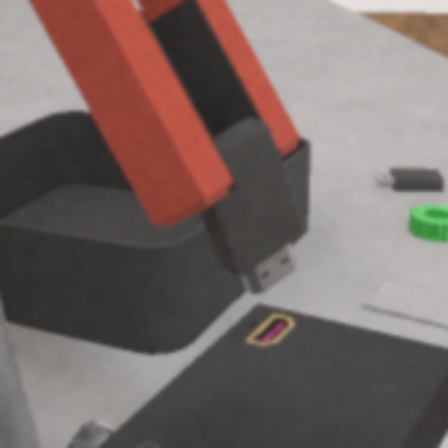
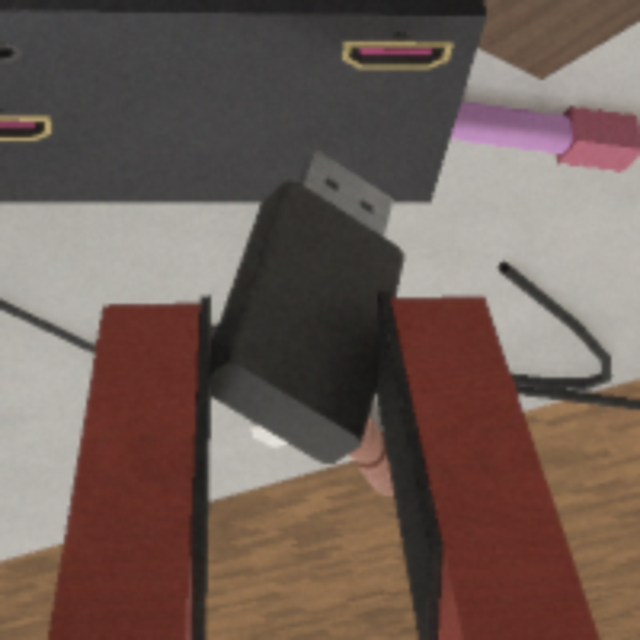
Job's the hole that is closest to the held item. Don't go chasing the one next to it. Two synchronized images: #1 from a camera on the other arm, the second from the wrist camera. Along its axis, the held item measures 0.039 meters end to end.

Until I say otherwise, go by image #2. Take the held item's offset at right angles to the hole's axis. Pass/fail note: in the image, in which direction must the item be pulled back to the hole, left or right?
Right
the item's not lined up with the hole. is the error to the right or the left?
to the left
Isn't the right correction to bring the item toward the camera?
Yes
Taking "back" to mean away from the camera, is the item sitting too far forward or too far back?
too far back
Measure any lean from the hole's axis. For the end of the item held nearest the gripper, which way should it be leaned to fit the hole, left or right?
right
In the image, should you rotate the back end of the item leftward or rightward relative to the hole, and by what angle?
Rightward, 15°
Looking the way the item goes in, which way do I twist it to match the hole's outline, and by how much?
Counterclockwise, 27°
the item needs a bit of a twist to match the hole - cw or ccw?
ccw
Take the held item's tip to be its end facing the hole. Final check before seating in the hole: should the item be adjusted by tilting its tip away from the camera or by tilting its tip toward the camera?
It should be adjusted by tilting its tip 14° toward the camera.
